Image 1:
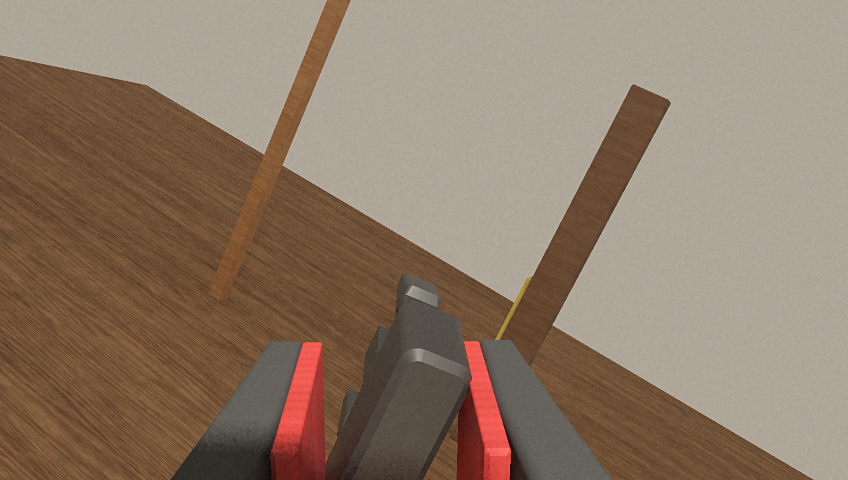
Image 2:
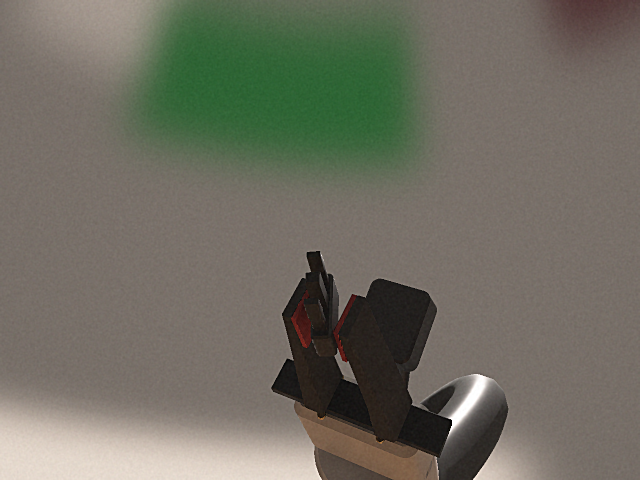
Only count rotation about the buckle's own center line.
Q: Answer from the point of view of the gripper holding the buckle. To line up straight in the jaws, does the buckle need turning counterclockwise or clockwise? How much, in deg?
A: 24° counterclockwise
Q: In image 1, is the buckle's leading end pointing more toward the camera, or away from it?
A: Away
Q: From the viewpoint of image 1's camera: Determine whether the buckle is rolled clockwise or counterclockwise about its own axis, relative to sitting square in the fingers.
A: Clockwise
